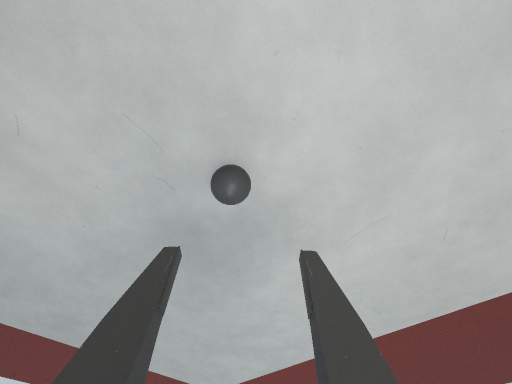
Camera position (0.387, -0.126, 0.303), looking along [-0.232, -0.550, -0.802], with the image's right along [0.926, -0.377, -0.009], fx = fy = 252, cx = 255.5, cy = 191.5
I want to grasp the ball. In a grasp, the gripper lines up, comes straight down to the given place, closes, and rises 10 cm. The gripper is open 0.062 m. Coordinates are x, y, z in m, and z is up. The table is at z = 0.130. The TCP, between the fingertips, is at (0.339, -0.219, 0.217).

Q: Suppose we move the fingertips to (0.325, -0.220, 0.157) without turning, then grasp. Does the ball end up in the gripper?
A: No.

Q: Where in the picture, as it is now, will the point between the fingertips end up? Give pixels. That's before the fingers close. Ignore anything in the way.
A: (228, 193)

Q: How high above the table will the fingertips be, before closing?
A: 0.027 m

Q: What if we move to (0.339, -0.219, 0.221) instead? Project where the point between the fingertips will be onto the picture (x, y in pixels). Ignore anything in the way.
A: (240, 259)
